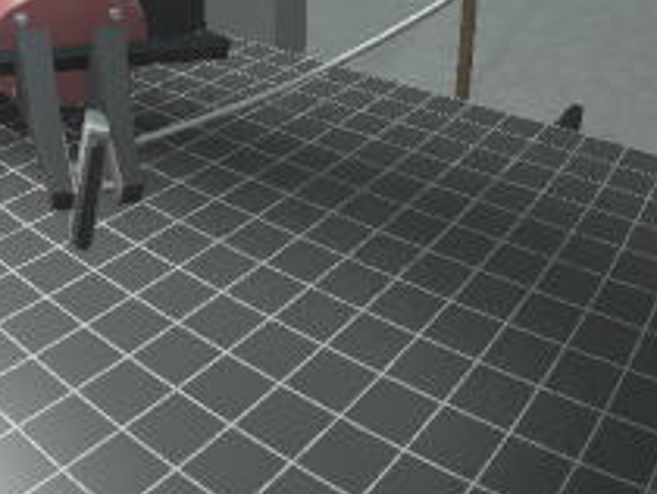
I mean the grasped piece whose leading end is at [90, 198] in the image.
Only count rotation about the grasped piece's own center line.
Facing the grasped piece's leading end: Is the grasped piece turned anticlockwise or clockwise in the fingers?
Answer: Clockwise
